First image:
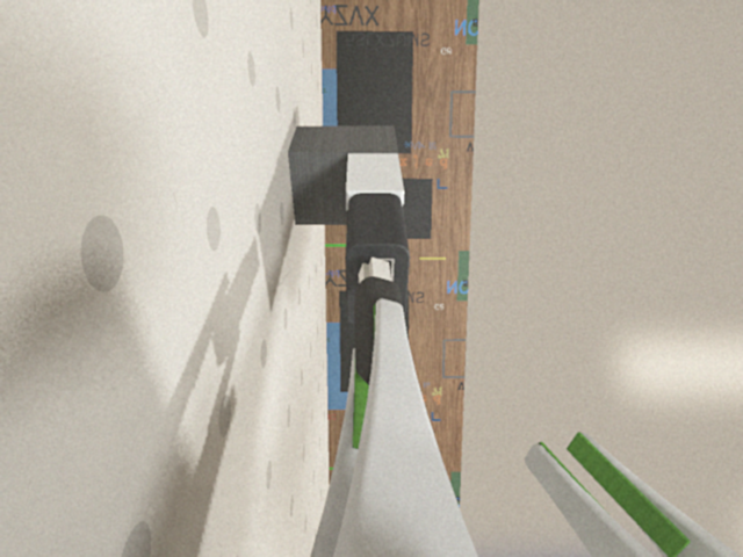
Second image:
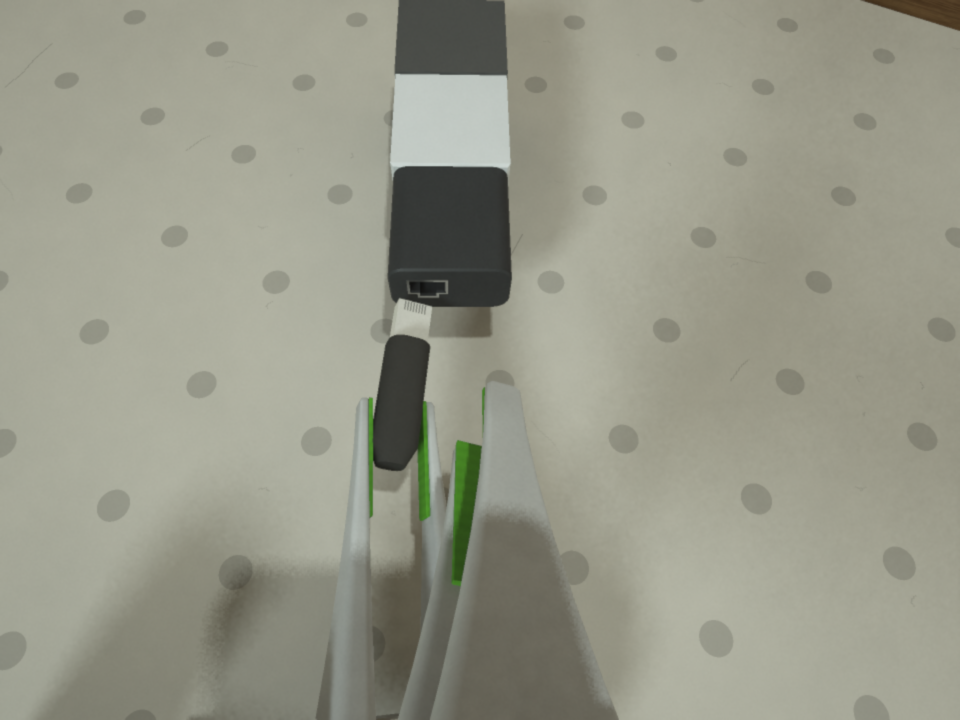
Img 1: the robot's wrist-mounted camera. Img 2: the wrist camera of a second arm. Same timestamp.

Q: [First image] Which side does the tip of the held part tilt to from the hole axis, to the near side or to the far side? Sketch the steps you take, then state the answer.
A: If it were straight, the held part would be seen about 36° from end-on
It's seen about 31° from end-on
Its rear end leans 36 - 31 = 5° to the near side, so its tip points to the far side
Final answer: far side
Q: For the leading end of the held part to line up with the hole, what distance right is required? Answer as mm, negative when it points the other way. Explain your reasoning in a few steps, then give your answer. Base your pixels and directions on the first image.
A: Tip at (374, 272), hole at (381, 273)
Gap along the axis ≈ 5.9 mm
Pushed straight in, it lands at (374, 263)
Its miss has a component of 6.8 px left
Scale that way ≈ 2.57 px/mm
Offset = 6.8 / 2.57 = 2.6 mm
Final answer: 2.6
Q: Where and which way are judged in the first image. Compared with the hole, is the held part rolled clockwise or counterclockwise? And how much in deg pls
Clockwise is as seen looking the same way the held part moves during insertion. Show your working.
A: Across its tip, its midline runs from (363, 269) to (385, 275)
Matched to the hole, that would run from (363, 272) to (386, 272)
So it's rolled about 19° clockwise
Final answer: 19° clockwise
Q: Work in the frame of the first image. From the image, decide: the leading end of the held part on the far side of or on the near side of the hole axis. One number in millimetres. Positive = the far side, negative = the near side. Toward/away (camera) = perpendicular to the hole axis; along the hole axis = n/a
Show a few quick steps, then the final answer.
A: The first image: tip at (374, 272), hole at (381, 273)
The second image: tip at (413, 306), hole at (427, 287)
Let g be the gap along the axis, d the offset away from the first image's camera, and s the offset to the right in the first image
s ≈ -2.6 mm
In the first image it looks -0.6 mm out along the axis: 0.59 g + 0.81 d + 0.01 s = -0.6
In the second image it looks 6.7 mm out along the axis: 0.86 g - 0.06 d - 0.51 s = 6.7
Solving: g = 5.9 mm, d = -5.0 mm
Final answer: -5.0
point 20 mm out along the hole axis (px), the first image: (383, 306)
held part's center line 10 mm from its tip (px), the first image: (376, 286)
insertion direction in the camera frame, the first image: [-0.02, -0.60, 0.80]
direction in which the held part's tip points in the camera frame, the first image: [-0.04, -0.52, 0.85]
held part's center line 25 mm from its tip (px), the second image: (403, 372)
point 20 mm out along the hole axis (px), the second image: (426, 339)
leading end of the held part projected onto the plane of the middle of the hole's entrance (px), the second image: (413, 291)
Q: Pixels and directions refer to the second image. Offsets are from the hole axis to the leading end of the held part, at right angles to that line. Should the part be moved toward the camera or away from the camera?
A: toward the camera
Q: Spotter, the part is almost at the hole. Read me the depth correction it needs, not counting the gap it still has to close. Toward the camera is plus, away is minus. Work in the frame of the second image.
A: +3.3 mm
